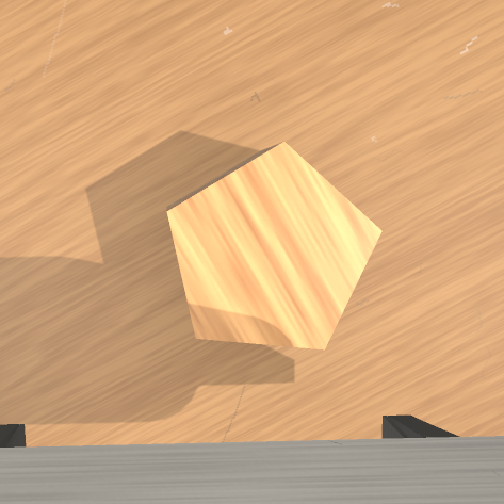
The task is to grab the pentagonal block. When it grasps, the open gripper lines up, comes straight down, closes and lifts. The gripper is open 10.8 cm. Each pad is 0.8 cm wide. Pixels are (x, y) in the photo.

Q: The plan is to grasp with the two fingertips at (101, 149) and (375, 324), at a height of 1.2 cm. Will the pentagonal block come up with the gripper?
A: Yes
